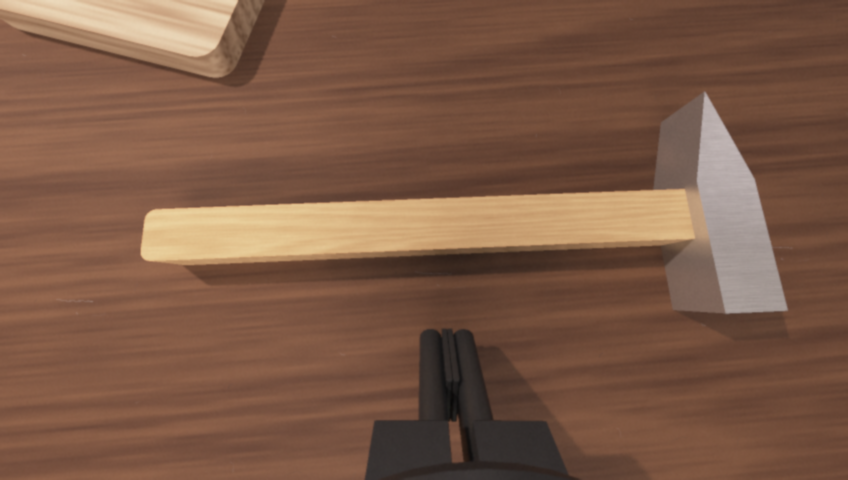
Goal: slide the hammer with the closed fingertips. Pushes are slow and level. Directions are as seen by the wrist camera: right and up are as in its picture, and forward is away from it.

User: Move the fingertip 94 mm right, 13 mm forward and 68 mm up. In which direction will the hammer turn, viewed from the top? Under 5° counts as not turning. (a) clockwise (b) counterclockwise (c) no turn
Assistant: a

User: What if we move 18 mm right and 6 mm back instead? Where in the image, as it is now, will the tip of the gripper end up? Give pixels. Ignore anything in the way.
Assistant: (493, 351)

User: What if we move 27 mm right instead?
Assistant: (512, 346)

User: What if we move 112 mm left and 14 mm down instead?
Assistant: (169, 382)
